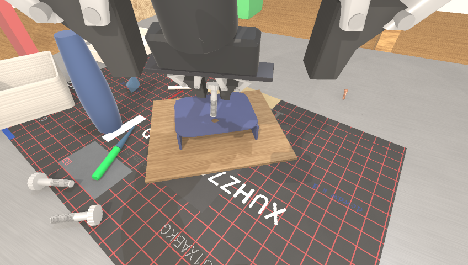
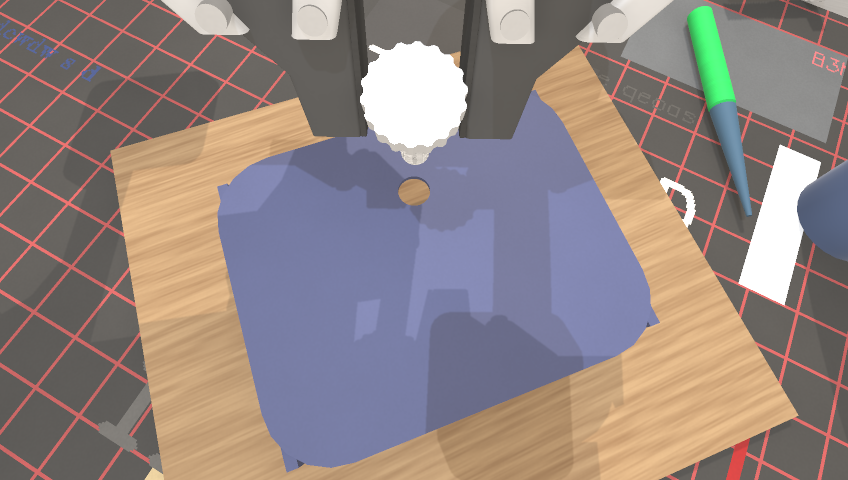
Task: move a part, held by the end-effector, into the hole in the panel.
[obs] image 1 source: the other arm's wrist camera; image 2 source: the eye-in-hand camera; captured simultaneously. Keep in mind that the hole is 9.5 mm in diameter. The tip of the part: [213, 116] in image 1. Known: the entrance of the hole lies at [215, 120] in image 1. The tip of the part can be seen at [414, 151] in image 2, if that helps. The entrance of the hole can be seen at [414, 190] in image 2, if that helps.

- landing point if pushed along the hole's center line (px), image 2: [414, 171]
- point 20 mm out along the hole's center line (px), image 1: [214, 107]
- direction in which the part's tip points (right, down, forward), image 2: [-0.02, 0.04, 1.00]
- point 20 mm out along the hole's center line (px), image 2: [414, 156]
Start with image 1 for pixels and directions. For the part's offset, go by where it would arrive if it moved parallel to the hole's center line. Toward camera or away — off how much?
6.1 mm toward the camera.
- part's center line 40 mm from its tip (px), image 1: [214, 84]
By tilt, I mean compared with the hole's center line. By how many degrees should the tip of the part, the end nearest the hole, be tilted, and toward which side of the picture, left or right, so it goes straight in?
4° to the right
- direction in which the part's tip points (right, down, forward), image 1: [-0.06, 0.90, 0.43]
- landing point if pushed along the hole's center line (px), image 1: [213, 123]
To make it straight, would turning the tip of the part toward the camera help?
No
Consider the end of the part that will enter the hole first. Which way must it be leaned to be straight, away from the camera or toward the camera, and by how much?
Away from the camera, 16°
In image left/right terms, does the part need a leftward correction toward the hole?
No
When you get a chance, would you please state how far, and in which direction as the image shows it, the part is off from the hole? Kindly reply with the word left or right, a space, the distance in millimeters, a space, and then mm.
left 1.7 mm
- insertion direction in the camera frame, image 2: [-0.03, 0.32, 0.95]
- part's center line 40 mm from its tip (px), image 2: [414, 97]
